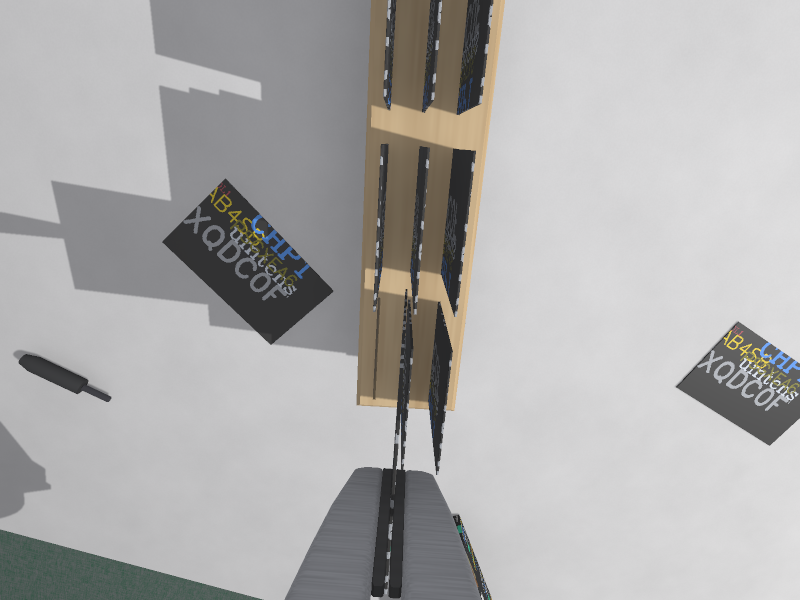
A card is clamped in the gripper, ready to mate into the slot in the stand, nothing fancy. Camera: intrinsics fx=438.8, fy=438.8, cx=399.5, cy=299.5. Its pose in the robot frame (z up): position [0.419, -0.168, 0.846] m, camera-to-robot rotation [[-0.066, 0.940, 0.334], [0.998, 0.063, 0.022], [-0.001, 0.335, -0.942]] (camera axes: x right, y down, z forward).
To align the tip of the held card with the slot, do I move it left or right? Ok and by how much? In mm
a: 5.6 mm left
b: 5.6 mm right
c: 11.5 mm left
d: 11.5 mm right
c
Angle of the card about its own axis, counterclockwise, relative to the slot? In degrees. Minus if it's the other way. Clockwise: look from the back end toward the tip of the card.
0
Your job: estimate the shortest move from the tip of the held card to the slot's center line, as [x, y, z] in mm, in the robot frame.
[13.3, -11.4, 0.0]
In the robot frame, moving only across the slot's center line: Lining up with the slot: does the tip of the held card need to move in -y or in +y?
-y
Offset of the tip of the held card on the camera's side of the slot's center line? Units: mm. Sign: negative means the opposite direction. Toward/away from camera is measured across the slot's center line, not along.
13.3
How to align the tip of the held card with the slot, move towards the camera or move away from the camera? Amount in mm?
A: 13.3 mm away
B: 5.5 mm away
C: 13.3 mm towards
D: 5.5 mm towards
A
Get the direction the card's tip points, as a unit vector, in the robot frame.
[-0.02, 0.03, -1.00]
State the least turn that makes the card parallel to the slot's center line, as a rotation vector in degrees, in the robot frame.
[-2, -1, 0]
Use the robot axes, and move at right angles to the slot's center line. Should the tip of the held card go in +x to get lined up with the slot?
yes
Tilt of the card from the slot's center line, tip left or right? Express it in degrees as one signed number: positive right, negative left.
2
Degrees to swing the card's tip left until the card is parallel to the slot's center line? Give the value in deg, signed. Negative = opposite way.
2
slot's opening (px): (376, 350)
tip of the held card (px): (402, 349)
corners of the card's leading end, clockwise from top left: (405, 292), (407, 292), (399, 401), (397, 401)
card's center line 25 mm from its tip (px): (400, 380)
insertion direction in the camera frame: [0.00, -0.33, 0.94]
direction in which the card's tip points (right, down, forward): [0.03, -0.35, 0.93]
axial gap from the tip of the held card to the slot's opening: 24.1 mm
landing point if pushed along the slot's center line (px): (401, 326)
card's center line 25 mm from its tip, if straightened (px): (402, 379)
